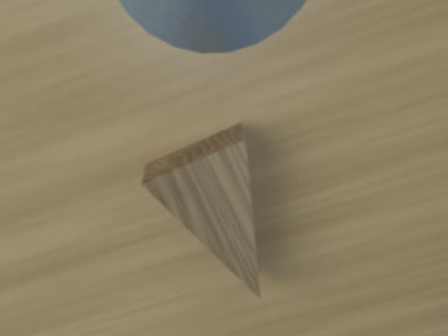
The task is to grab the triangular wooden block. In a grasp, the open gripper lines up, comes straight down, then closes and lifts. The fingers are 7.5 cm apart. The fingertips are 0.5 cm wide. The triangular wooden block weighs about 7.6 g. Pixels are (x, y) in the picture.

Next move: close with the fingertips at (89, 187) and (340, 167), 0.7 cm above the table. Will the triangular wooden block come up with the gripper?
Yes.
